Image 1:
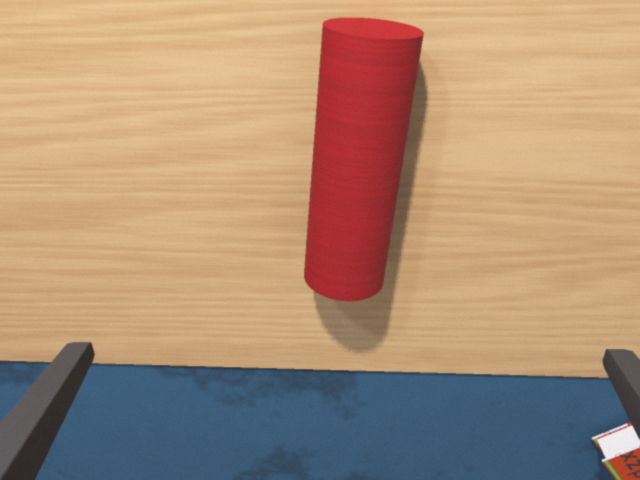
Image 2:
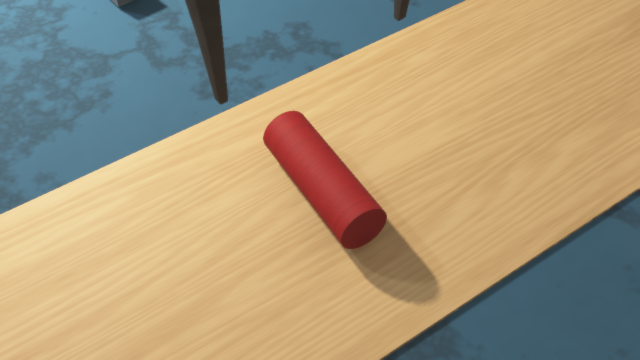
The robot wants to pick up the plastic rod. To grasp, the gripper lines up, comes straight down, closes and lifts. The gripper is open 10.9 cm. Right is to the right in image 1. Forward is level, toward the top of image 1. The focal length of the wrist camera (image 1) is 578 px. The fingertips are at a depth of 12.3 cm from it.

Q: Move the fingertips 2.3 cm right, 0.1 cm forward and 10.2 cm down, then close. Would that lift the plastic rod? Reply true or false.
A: true
